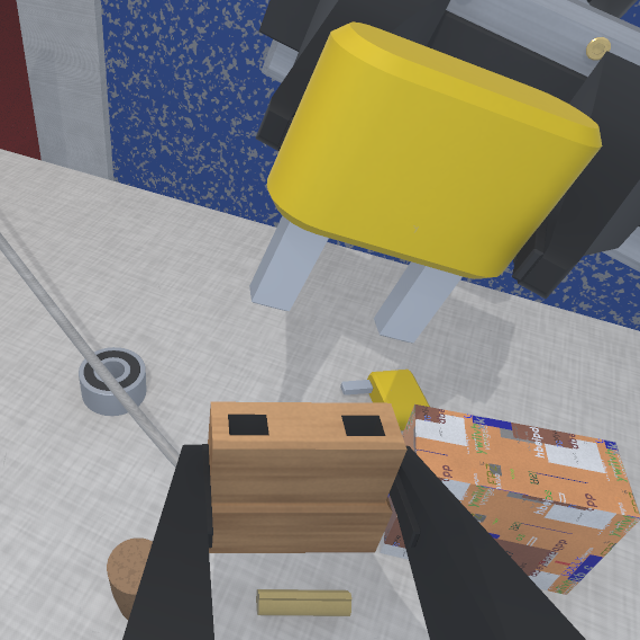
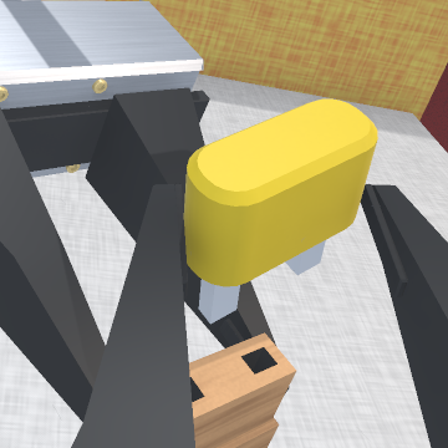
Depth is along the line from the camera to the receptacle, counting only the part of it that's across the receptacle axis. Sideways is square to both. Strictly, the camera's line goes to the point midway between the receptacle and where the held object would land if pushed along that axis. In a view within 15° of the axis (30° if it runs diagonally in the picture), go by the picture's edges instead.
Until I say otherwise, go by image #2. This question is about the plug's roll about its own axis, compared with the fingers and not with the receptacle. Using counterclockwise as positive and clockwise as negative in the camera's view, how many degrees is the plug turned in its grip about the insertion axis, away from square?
+31°
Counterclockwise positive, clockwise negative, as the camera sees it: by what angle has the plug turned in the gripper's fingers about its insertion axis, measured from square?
31°
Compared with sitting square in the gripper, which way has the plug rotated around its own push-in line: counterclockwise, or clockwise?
It has rotated counterclockwise, by 31 degrees.
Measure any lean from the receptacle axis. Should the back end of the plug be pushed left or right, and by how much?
Right, 8°
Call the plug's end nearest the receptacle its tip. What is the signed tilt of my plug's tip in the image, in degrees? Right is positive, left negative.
8°
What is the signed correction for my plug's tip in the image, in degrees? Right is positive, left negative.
-8°
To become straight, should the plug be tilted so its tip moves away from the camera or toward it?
It should be tilted so its tip moves toward the camera.
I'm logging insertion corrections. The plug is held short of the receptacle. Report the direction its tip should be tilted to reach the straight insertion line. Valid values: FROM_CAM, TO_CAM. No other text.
TO_CAM
